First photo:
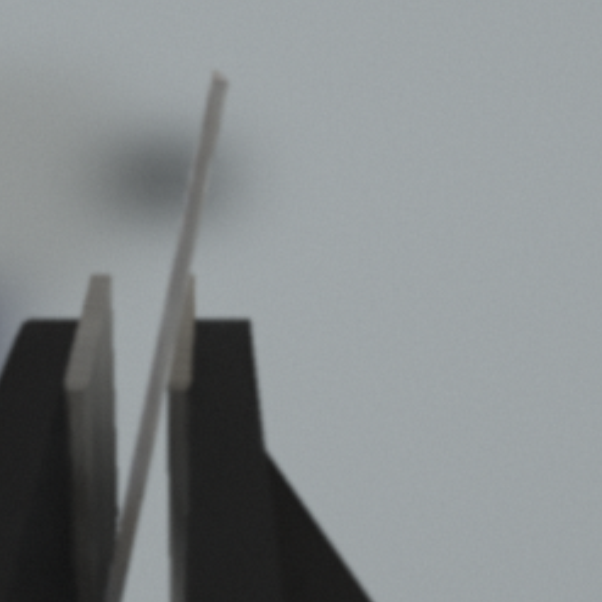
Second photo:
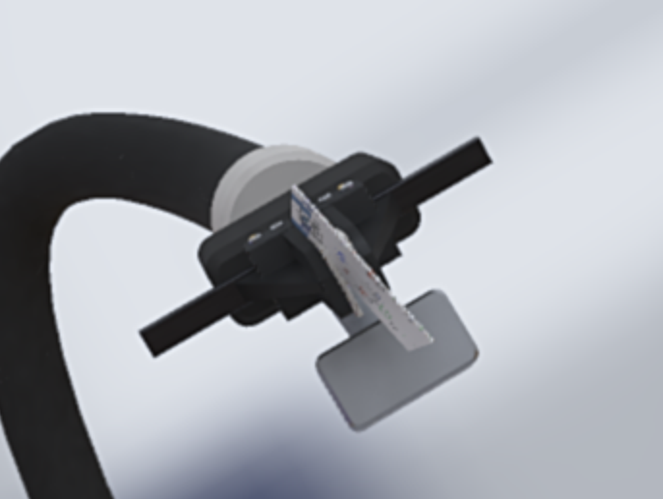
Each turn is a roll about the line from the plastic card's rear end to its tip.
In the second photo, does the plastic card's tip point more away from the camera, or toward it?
toward
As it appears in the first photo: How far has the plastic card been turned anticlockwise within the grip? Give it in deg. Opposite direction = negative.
-12
